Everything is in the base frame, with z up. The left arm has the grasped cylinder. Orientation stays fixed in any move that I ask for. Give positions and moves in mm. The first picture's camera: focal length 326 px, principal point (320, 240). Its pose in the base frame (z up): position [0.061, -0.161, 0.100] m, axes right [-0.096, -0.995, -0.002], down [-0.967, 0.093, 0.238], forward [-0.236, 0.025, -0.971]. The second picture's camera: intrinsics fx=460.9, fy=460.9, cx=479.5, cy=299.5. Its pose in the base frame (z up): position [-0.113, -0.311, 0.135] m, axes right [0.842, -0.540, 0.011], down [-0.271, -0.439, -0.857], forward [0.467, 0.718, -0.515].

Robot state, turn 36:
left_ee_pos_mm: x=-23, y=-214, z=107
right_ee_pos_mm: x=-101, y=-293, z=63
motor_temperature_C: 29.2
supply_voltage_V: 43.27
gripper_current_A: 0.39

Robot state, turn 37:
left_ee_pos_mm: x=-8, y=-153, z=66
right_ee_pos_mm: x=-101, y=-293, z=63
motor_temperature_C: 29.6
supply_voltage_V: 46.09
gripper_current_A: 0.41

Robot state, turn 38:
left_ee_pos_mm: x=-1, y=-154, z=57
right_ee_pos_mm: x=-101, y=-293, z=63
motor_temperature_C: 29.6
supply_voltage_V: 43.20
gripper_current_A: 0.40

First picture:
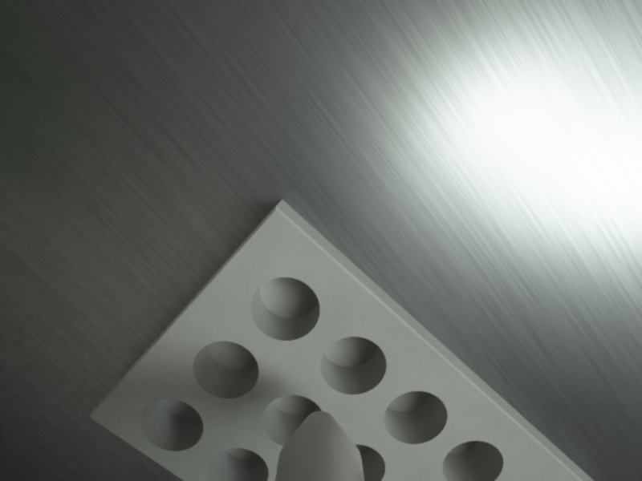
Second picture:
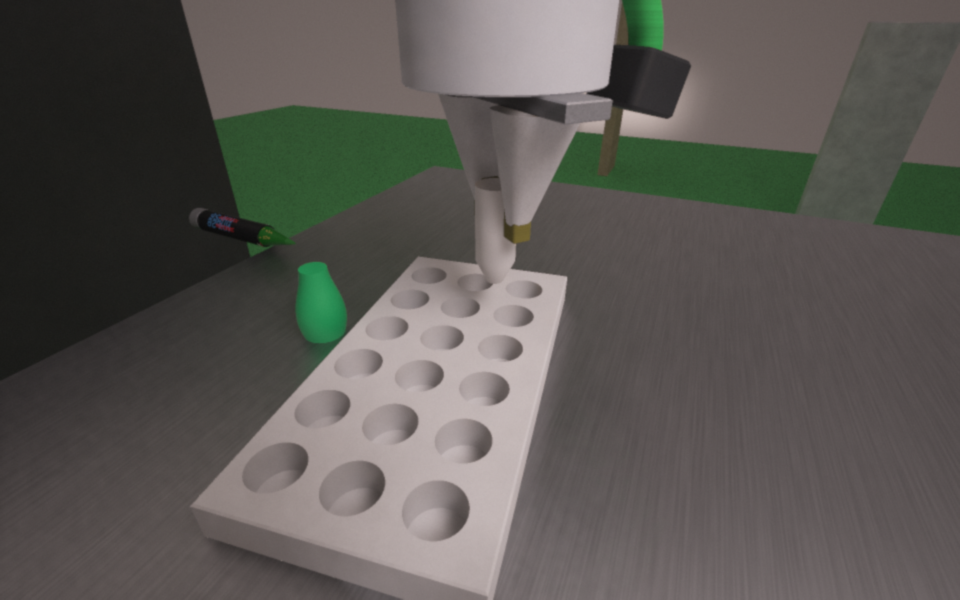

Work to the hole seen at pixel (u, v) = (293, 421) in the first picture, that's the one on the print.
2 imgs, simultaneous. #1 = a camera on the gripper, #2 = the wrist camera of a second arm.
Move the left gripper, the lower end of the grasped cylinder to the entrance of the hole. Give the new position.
x=-14, y=-144, z=41
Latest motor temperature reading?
29.6 C
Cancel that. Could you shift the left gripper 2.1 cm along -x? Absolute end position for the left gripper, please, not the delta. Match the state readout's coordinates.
x=-22, y=-154, z=57
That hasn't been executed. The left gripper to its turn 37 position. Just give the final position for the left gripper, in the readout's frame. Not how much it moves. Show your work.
Now at x=-1, y=-154, z=57
Move by x=-7, y=1, z=9
x: -1 - 7 = -8
y: -154 + 1 = -153
z: 57 + 9 = 66
Answer: x=-8, y=-153, z=66
